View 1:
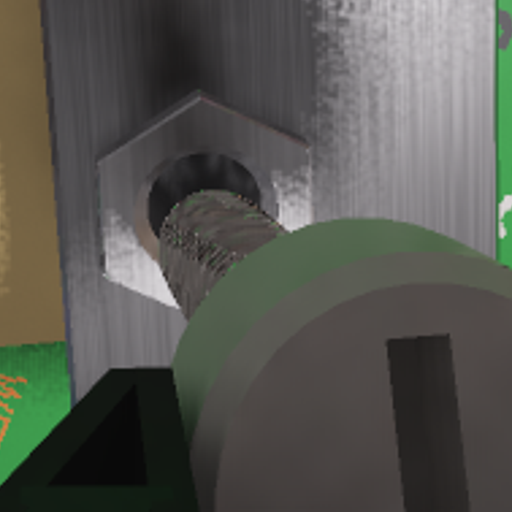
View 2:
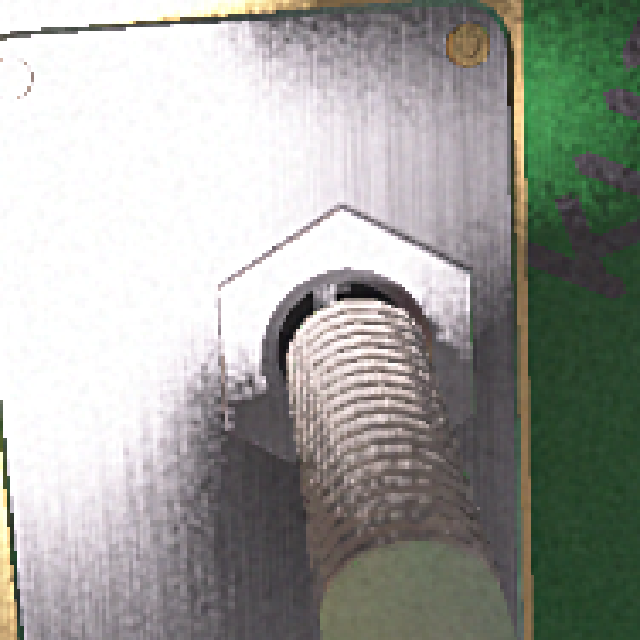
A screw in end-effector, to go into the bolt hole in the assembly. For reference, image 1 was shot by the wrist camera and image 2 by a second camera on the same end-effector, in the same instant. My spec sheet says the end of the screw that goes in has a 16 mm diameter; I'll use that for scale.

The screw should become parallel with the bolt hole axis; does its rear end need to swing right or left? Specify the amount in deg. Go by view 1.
left, 5 degrees
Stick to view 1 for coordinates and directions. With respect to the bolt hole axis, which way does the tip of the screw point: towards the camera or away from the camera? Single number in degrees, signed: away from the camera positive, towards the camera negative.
17
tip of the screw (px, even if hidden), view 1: x=215, y=248
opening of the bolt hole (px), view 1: x=206, y=213
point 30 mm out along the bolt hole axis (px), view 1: x=244, y=334
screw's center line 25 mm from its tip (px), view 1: x=248, y=287
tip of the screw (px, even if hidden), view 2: x=355, y=357
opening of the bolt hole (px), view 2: x=346, y=352
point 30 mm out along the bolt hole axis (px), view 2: x=383, y=414
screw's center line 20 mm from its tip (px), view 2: x=377, y=457
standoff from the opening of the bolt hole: 7.8 mm
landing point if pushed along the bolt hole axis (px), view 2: x=347, y=344
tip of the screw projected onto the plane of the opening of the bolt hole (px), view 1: x=206, y=220
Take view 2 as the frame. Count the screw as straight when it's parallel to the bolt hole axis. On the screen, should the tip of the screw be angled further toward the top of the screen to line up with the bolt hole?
No
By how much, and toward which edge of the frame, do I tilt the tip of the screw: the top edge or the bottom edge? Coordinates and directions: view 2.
18° toward the bottom edge
